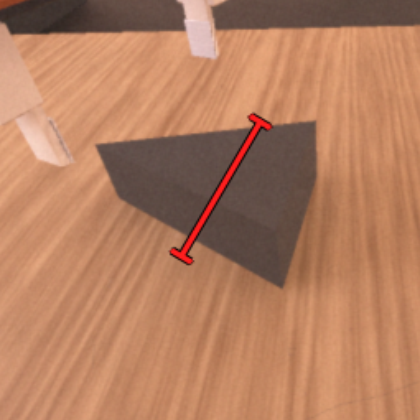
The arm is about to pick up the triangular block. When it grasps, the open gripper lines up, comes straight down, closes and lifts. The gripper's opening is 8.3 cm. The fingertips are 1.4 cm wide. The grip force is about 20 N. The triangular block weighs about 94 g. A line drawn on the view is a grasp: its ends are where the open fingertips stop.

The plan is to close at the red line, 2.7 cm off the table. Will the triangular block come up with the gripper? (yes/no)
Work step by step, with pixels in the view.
Open fingertips: [181, 256] and [260, 121]
Way in: clear.
The fingers overlap it by 0.6 cm from their tips.
Width at the pads: 5.0 cm
Once gripped, the pads press on it about 20° from head-on.
Weight: about 94 g
Center of mass: [231, 188], 0.2 cm horizontally from the middle of where it's gripped
The pads can hold that.
Answer: yes
